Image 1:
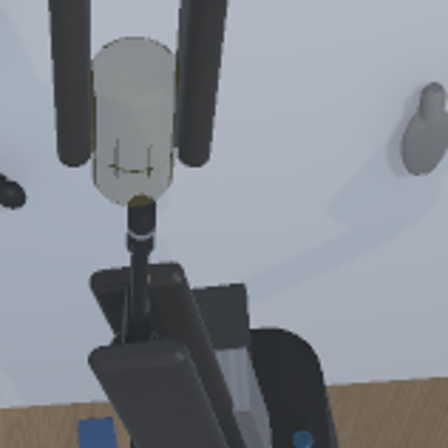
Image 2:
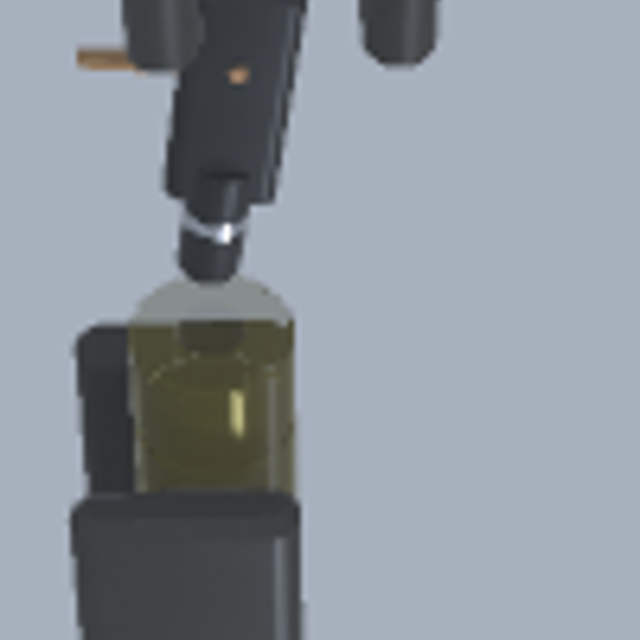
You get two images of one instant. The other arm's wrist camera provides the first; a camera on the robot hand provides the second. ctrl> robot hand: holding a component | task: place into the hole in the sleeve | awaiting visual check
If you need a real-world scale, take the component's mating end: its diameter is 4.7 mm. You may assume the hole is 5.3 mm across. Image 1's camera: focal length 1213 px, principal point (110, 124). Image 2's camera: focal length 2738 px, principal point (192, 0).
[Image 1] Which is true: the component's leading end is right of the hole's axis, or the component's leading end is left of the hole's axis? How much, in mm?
Right, 2 mm
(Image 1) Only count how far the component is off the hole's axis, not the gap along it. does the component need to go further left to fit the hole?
yes
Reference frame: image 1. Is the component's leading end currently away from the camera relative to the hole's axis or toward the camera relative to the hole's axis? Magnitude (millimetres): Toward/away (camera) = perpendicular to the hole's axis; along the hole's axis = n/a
0 mm
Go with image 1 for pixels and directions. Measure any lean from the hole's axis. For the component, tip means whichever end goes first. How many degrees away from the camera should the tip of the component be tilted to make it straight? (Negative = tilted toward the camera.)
-7°
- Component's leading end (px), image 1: (142, 205)
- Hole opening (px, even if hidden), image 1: (132, 173)
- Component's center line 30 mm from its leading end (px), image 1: (137, 314)
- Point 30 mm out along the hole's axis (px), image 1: (129, 270)
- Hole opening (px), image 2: (211, 330)
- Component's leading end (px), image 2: (208, 262)
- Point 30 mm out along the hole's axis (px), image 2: (200, 27)
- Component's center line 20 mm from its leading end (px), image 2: (238, 55)
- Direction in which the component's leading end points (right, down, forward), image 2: [-0.10, 0.76, 0.64]
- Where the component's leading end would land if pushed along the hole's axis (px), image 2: (211, 347)
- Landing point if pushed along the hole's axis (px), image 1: (143, 173)
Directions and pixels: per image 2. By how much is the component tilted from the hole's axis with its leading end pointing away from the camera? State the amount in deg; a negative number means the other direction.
0
